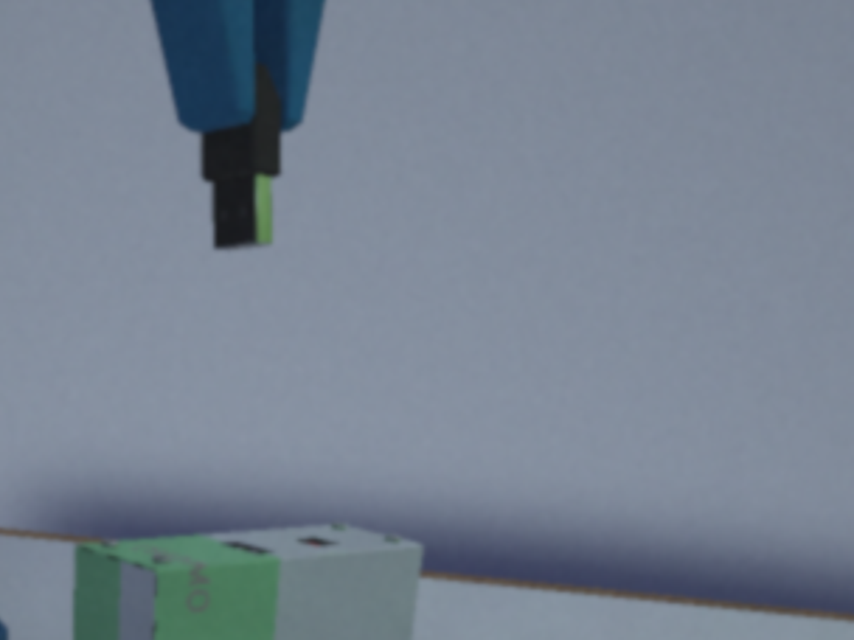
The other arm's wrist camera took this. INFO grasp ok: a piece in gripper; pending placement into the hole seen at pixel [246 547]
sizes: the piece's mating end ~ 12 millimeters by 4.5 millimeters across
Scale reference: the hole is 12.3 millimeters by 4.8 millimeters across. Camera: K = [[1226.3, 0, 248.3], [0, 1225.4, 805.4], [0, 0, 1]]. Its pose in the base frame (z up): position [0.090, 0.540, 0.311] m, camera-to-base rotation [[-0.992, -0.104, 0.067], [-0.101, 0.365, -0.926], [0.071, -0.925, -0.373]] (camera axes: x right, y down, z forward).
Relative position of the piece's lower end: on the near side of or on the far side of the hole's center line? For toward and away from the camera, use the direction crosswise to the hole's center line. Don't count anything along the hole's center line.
near side
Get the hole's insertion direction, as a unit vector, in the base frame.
[0.00, 0.00, -1.00]
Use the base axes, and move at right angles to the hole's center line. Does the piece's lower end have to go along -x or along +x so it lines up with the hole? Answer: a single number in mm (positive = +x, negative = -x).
-3.1
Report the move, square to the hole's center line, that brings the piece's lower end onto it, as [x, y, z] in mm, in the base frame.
[-3.1, -20.0, 0.0]
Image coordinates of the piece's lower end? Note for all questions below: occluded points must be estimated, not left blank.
(242, 247)
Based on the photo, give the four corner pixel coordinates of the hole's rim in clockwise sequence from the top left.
(221, 543), (236, 542), (272, 552), (257, 553)
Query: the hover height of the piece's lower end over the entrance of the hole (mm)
61.5 mm
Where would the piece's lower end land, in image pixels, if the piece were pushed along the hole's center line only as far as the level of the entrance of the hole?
(222, 562)
